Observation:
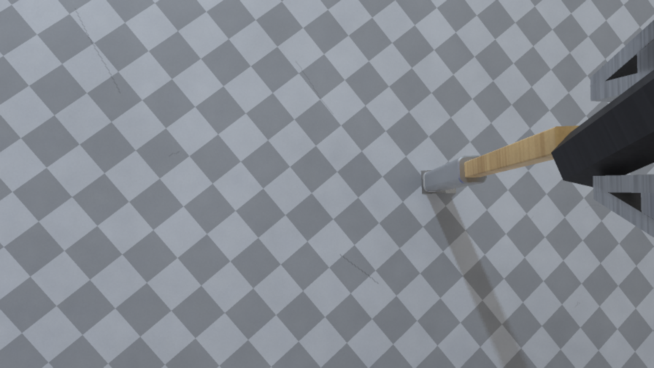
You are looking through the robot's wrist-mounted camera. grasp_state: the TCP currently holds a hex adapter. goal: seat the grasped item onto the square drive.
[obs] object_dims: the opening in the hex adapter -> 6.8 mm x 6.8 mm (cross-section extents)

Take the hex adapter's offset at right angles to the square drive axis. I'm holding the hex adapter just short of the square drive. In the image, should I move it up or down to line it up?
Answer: up

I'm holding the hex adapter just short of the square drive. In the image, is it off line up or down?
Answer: down

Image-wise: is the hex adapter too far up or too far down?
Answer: Too far down

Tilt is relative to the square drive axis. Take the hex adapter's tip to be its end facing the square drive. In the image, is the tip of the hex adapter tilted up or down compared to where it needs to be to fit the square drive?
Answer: down

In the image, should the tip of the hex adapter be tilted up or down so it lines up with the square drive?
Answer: up

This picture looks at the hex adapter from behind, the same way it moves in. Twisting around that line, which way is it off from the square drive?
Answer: Counterclockwise.
